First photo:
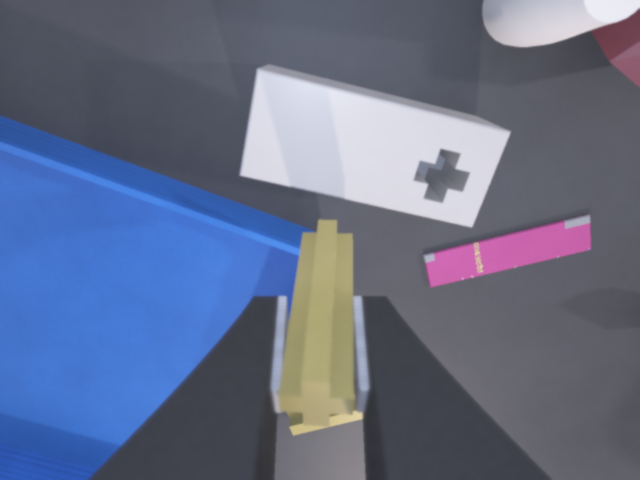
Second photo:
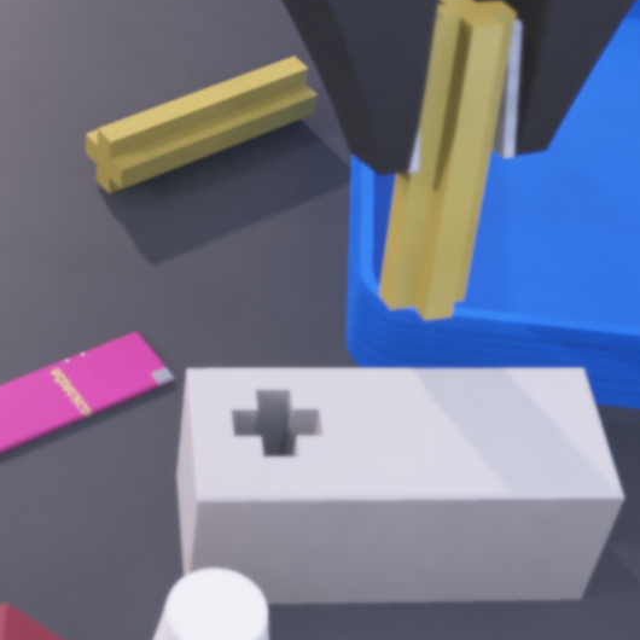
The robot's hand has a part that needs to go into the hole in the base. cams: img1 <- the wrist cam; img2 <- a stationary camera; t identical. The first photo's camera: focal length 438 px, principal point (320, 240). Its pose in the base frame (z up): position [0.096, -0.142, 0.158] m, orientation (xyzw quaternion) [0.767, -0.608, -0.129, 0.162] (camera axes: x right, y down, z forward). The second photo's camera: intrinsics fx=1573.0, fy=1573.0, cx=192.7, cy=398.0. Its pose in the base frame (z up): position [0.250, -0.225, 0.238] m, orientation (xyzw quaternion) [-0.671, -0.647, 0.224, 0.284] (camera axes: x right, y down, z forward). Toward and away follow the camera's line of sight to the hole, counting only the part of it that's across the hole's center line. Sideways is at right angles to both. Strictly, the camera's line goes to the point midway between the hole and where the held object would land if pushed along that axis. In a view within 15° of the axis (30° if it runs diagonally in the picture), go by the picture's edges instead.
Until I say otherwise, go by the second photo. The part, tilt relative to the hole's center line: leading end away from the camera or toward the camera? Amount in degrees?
toward, 12 degrees
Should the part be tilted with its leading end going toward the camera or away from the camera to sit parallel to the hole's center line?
away
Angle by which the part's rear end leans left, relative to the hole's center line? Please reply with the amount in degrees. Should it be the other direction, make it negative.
+3
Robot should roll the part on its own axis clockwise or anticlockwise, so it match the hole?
clockwise
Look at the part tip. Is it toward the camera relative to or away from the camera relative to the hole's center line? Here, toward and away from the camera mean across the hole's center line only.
away
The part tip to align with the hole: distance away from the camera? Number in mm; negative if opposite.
-32
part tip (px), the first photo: (327, 240)
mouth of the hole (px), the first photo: (441, 176)
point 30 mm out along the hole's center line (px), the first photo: (473, 211)
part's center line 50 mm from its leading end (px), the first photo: (317, 380)
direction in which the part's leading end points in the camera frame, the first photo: [0.06, -0.59, 0.80]
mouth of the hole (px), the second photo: (277, 422)
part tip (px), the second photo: (421, 297)
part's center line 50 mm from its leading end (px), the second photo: (462, 42)
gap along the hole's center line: 6 mm
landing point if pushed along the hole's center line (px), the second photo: (415, 320)
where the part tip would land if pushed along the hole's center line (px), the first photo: (327, 232)
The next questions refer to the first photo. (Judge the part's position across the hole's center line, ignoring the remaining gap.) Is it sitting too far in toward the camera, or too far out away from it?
Too far out away from it
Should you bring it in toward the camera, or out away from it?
In toward the camera
